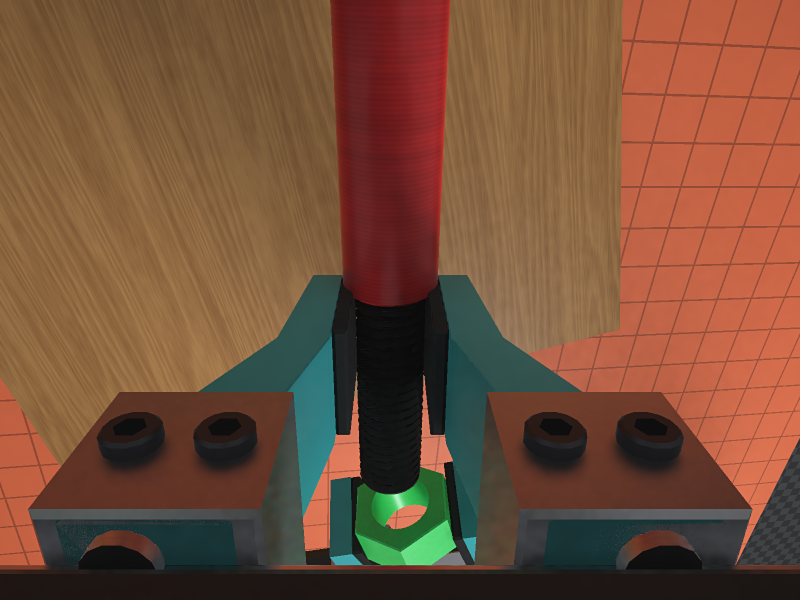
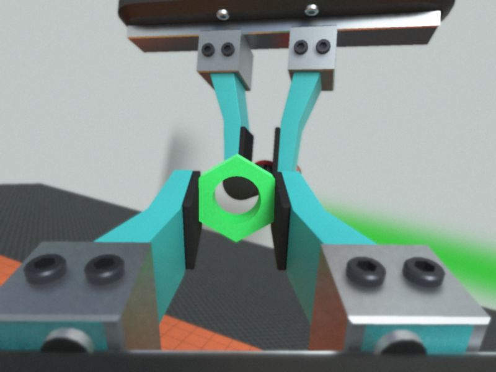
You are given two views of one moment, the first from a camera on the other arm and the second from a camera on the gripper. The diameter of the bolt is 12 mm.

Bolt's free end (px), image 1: (390, 472)
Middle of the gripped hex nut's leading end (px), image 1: (399, 502)
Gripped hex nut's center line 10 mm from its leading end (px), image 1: (411, 528)
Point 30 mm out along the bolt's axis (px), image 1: (390, 570)
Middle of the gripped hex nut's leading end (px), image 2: (236, 192)
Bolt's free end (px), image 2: (239, 181)
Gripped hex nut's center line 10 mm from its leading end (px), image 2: (236, 200)
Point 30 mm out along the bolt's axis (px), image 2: (208, 187)
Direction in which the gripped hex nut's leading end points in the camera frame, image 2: [-0.01, -0.16, 0.99]
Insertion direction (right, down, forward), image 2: [0.24, -0.05, 0.97]
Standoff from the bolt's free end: 11.2 mm
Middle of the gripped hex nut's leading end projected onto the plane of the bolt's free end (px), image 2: (245, 190)
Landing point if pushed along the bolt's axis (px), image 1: (400, 463)
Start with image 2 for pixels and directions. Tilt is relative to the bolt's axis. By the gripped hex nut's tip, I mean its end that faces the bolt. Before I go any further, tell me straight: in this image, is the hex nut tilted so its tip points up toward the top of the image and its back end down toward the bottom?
Yes
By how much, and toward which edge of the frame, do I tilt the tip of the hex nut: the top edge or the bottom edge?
6° toward the bottom edge
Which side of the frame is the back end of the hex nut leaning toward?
Right
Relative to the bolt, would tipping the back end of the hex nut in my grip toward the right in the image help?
No
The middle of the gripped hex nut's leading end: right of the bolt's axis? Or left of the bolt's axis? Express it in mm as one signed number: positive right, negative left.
1.9
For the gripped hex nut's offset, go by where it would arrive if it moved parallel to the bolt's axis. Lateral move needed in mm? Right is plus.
-1.9 mm
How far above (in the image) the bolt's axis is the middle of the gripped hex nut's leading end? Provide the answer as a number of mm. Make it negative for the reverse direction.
-2.7
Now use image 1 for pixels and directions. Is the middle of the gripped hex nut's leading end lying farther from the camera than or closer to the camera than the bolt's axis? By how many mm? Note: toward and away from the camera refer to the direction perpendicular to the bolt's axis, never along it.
2.6 mm farther
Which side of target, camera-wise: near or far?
Far.
